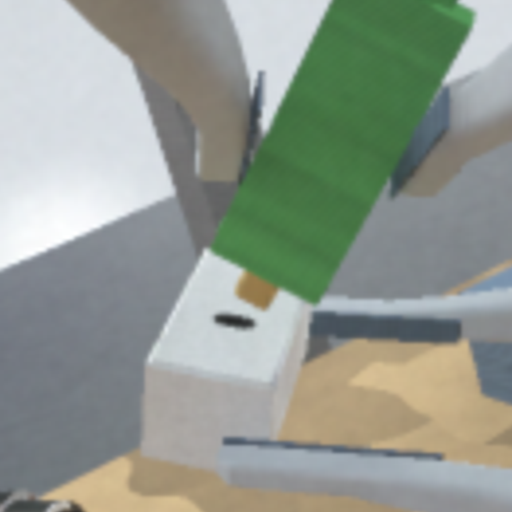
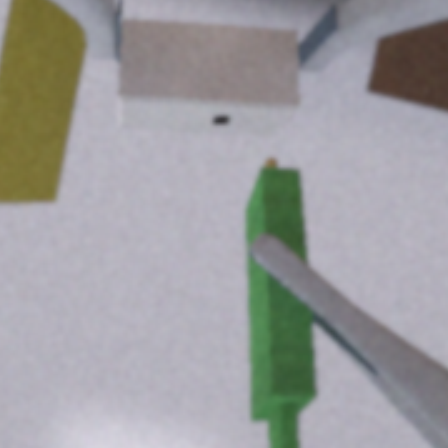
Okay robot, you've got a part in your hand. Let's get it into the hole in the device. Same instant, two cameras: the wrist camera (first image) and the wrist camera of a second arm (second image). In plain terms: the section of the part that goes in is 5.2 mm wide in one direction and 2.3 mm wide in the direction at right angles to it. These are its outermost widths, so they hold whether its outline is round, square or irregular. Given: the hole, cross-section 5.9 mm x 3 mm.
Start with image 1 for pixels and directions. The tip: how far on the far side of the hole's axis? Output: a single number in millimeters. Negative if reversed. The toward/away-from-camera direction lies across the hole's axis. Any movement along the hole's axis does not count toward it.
-9.0
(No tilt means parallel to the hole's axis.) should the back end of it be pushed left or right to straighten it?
left
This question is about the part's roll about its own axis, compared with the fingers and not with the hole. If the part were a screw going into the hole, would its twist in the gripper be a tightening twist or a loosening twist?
It would be a tightening twist of 15 degrees.
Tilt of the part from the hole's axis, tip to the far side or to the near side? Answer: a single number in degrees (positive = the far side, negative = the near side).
2
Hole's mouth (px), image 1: x=234, y=321
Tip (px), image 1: x=250, y=300
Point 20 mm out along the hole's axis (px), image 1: x=246, y=191
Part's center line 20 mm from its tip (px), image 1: x=317, y=173
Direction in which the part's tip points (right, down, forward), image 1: [-0.39, 0.74, 0.55]
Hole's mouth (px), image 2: x=221, y=120
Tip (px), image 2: x=269, y=164
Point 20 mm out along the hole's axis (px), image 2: x=220, y=224
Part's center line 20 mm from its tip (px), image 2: x=275, y=262
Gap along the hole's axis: 9.3 mm
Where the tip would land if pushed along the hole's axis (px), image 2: x=269, y=117
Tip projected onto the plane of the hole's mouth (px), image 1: x=244, y=359
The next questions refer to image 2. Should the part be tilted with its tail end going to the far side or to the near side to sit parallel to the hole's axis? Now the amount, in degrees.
18 degrees to the far side
